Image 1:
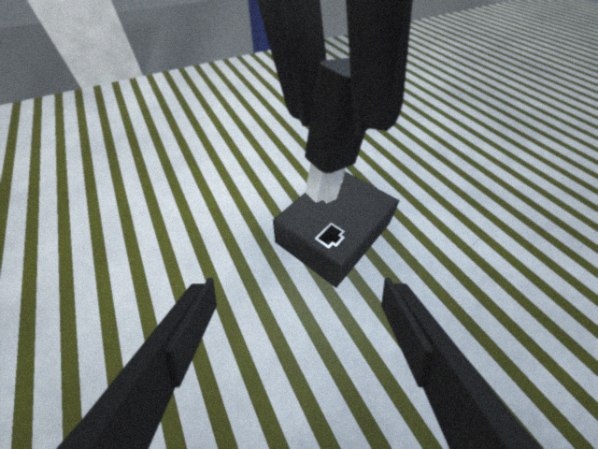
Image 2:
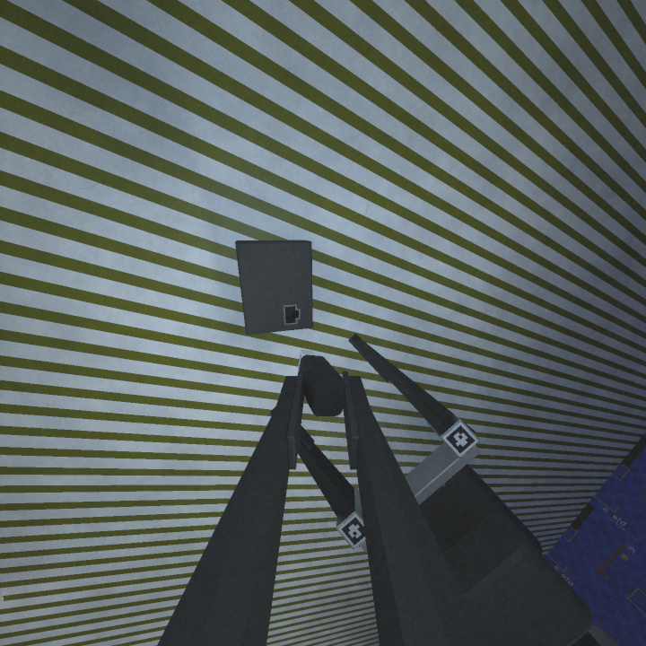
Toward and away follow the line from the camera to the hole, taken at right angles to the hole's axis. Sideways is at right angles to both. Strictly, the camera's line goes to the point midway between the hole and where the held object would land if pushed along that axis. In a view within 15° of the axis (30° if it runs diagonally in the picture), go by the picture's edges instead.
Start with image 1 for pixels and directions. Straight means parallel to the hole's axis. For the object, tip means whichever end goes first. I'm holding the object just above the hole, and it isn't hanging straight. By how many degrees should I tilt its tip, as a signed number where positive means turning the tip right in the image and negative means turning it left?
5°

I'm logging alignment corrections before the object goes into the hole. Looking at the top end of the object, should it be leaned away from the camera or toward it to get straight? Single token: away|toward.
toward

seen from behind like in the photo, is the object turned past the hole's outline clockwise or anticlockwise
clockwise

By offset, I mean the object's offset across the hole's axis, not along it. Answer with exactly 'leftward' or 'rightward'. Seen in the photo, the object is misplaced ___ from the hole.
leftward

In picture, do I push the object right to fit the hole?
Yes

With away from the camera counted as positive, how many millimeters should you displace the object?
11.6 mm

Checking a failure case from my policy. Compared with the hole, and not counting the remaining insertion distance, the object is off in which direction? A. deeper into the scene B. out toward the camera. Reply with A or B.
B
